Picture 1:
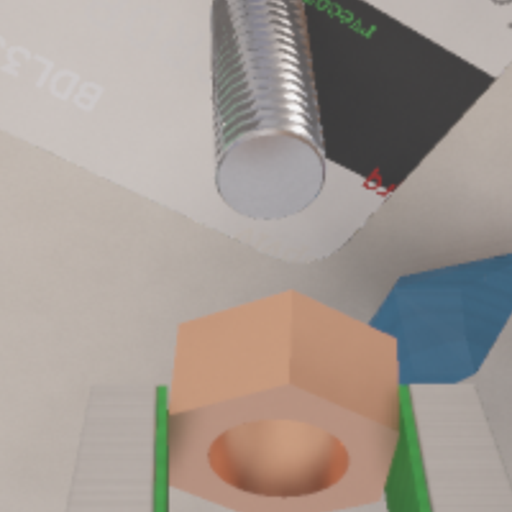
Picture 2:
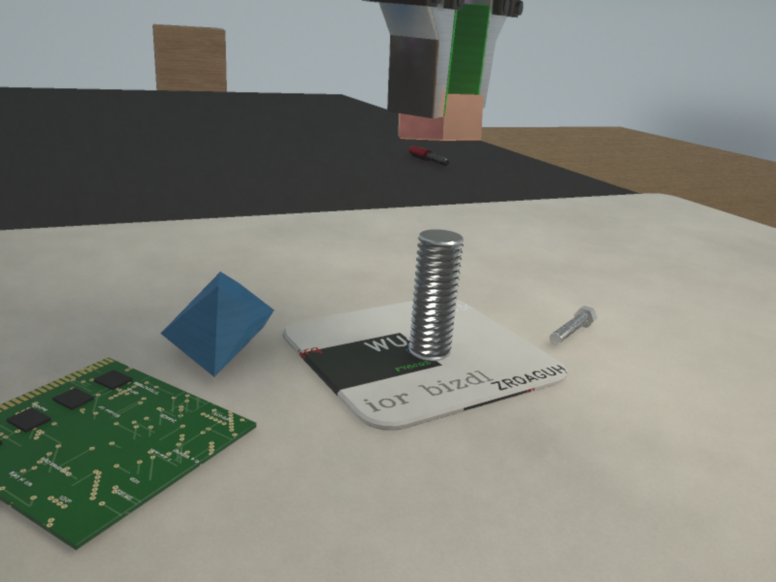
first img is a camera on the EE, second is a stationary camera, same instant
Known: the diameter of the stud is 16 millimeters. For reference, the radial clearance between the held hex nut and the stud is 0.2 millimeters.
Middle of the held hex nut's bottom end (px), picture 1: (281,368)
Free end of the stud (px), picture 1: (270,178)
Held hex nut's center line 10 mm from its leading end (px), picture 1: (279,434)
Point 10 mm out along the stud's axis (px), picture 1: (274,224)
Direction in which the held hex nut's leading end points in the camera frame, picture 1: [0.10, -0.81, 0.58]
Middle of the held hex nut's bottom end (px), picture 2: (438,138)
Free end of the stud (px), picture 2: (441,235)
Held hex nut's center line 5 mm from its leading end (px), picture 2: (438,122)
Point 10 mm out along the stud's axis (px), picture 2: (444,207)
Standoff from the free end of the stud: 32 mm
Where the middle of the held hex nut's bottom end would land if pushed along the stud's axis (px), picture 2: (429,233)
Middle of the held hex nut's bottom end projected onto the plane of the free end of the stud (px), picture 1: (269,203)

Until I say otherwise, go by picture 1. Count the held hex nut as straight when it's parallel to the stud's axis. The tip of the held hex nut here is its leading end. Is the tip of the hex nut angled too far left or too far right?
Too far right

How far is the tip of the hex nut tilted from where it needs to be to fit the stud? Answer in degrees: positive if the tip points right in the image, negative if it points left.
+5.2°

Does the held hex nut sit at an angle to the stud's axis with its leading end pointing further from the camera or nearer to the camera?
Nearer

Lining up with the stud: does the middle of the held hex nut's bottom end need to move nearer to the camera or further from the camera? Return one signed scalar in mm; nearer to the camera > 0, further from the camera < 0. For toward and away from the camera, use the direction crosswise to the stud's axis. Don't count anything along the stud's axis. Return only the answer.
4

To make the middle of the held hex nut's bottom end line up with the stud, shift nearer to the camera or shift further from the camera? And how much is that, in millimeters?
4 mm nearer
